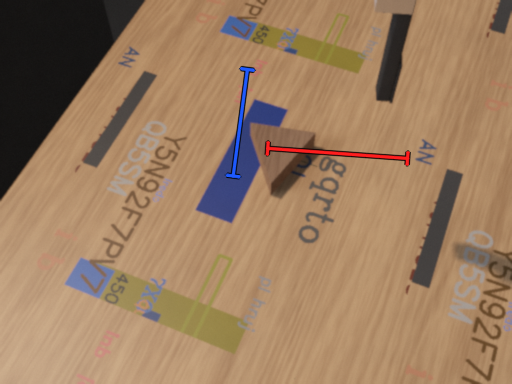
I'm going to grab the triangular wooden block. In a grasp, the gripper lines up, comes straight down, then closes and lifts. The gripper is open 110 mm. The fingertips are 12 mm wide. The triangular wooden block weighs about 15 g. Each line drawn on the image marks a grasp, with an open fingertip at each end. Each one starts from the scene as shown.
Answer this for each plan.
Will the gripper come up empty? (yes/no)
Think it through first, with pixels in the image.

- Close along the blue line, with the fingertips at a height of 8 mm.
Open fingertips: (233, 176) and (247, 69)
Way in: clear.
Between the pads: nothing. They close 3 mm to the side of it.
Answer: yes

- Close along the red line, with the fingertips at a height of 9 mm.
Open fingertips: (267, 148) and (407, 158)
Way in: a finger hits the triangular wooden block at (265, 148).
Answer: yes
